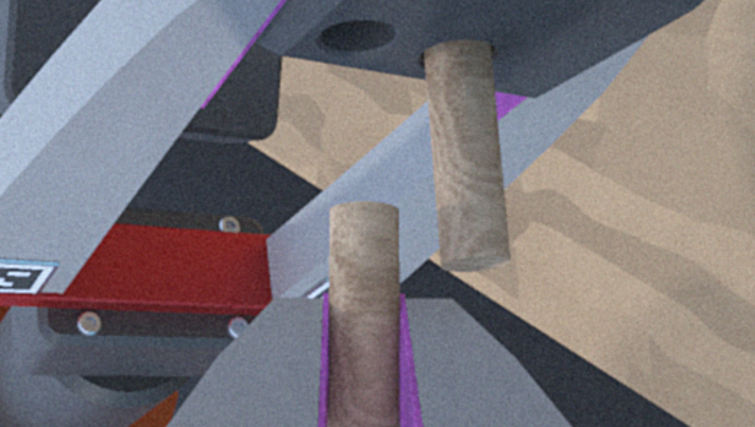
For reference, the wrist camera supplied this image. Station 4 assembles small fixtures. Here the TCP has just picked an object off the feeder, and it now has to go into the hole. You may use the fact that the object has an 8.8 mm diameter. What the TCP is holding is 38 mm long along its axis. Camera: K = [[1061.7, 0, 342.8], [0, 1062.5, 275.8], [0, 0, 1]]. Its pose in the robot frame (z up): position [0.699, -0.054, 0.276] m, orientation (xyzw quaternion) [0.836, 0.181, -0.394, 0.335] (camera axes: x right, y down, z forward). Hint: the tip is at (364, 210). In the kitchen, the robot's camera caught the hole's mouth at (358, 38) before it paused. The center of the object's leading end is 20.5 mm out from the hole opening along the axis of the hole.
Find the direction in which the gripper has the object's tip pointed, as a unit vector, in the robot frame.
[-0.66, 0.54, -0.51]
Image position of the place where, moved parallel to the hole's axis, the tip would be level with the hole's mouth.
(354, 59)
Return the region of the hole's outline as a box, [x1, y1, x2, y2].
[319, 21, 396, 55]
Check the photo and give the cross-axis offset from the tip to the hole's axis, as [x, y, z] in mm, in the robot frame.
[2.8, 5.3, 2.0]
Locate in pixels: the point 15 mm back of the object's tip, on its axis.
(364, 327)
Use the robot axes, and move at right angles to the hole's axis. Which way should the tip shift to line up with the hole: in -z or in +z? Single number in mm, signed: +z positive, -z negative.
+2.0
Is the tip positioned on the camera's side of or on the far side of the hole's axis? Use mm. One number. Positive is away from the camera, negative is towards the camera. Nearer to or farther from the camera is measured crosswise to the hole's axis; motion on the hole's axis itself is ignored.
+6.3
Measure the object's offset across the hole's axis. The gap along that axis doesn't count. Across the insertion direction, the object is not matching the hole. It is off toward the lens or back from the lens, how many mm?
Back from the lens, 6.3 mm.
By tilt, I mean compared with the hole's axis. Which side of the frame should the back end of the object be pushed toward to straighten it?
Right
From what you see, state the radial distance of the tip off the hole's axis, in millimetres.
6.3
